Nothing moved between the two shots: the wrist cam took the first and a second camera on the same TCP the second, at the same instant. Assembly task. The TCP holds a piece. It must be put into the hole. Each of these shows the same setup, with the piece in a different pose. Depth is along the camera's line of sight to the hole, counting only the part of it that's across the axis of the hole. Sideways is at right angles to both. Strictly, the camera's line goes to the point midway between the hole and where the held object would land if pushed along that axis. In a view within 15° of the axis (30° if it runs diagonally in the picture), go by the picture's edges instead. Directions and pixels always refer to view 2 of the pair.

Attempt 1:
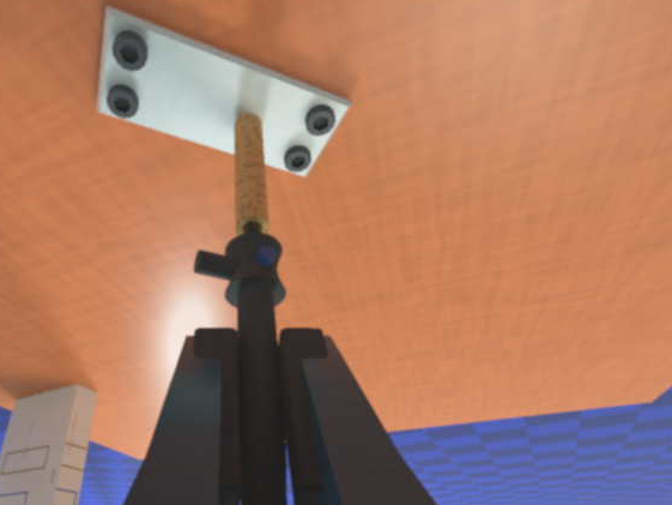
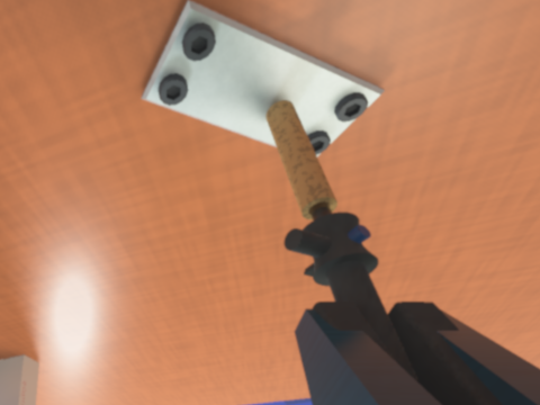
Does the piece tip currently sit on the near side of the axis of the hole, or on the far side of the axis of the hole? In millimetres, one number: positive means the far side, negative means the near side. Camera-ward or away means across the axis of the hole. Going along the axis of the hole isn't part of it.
0.0

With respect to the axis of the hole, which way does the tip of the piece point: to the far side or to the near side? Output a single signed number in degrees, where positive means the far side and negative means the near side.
0

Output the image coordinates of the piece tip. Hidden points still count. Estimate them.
(320, 212)

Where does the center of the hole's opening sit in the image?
(319, 208)

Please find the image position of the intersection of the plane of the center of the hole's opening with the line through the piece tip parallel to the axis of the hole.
(319, 208)

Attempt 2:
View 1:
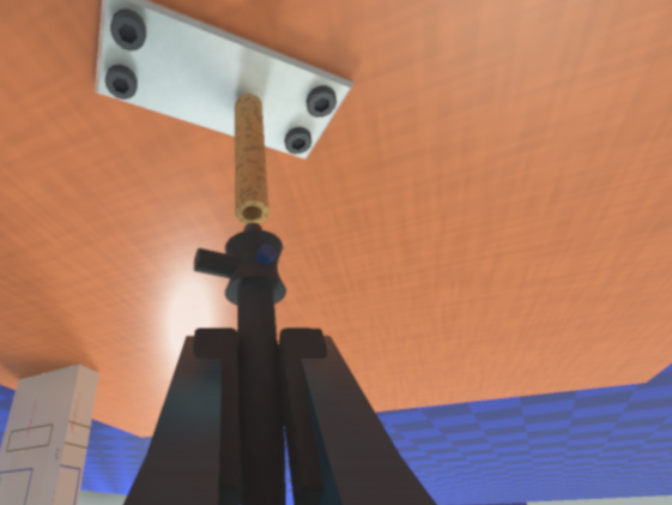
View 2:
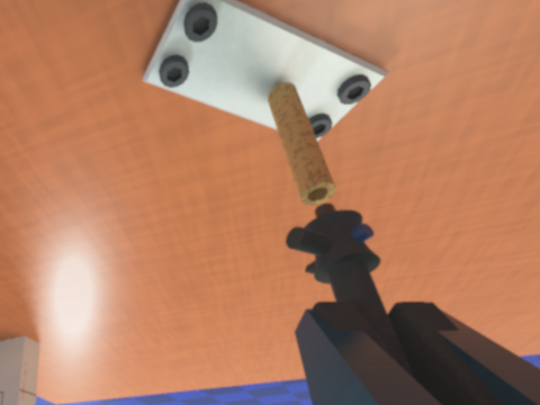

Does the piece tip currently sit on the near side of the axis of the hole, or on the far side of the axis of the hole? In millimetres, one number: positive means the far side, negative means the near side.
0.0

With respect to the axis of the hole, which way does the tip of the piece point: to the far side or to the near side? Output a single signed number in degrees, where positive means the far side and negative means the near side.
0

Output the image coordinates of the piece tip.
(323, 208)

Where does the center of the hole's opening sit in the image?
(318, 194)

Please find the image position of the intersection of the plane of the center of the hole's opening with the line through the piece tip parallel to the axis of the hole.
(318, 194)

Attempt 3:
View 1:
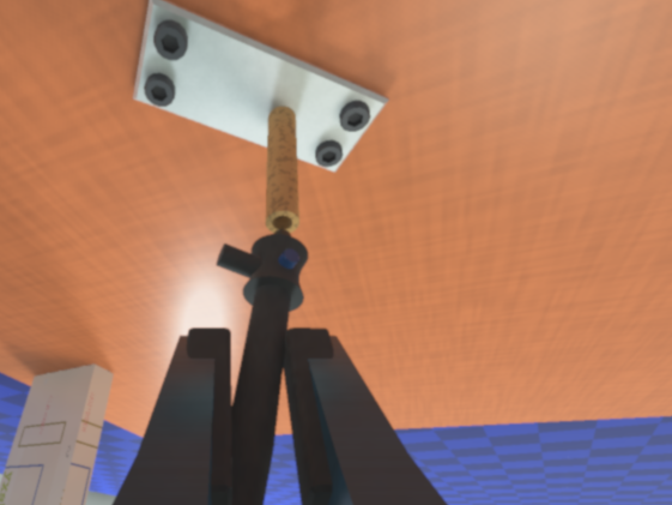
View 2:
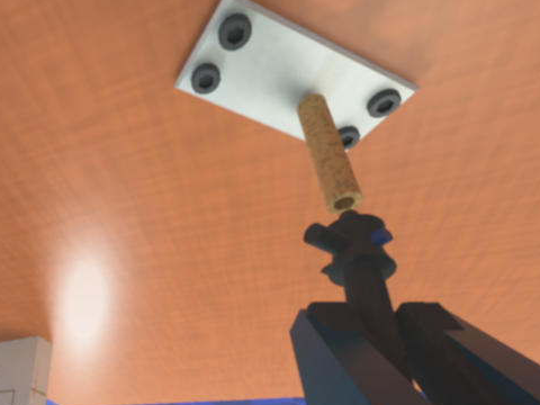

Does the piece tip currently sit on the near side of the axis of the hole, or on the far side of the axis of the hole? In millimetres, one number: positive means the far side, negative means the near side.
0.0

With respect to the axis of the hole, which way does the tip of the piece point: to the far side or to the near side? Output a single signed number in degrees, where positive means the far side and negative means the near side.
6

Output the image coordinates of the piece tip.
(348, 215)

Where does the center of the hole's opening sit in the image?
(344, 203)

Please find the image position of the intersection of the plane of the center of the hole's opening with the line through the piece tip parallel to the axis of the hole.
(344, 203)
